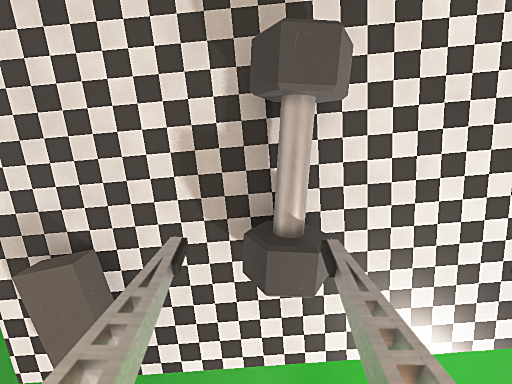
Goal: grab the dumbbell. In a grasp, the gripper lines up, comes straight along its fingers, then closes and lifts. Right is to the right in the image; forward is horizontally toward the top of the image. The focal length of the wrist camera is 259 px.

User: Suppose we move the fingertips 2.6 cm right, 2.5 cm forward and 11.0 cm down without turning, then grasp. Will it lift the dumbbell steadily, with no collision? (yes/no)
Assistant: yes

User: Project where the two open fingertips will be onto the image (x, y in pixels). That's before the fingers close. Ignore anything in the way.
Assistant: (254, 158) and (321, 159)

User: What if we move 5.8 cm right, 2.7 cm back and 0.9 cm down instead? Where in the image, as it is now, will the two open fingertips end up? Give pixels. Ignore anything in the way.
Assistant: (323, 290) and (440, 292)

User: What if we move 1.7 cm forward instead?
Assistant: (186, 202) and (322, 204)
